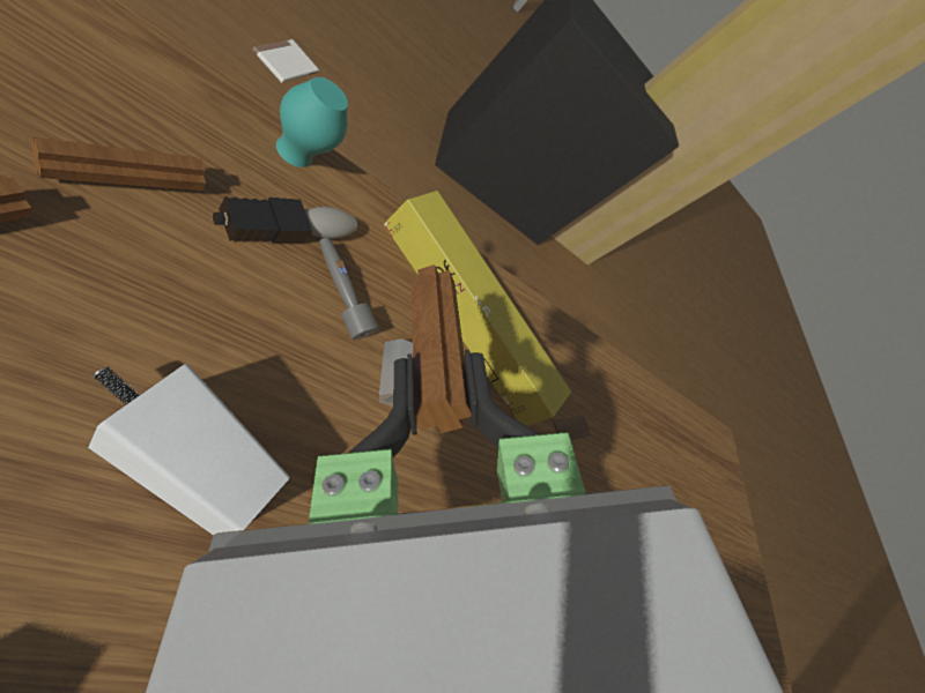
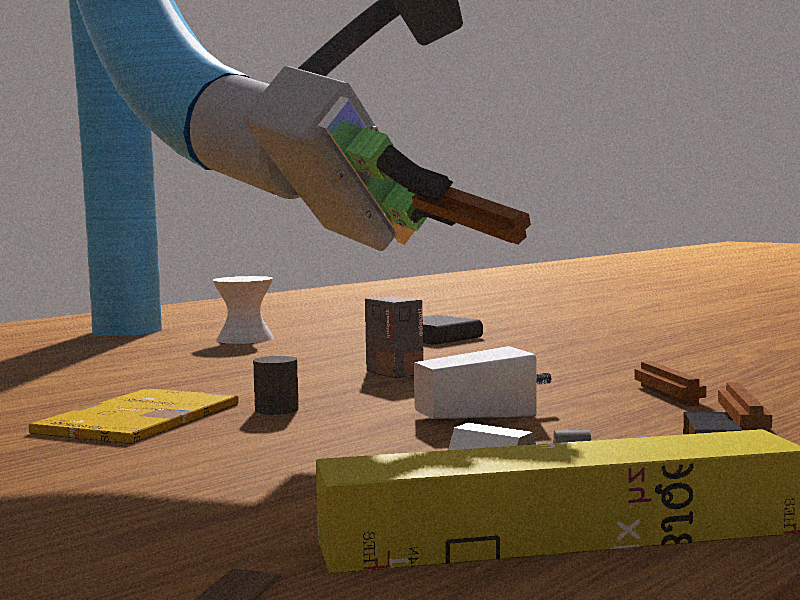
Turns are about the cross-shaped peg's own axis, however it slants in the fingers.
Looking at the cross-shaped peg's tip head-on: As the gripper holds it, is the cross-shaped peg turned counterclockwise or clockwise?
Clockwise
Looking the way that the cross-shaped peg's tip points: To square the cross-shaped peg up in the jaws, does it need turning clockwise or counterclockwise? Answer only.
Clockwise
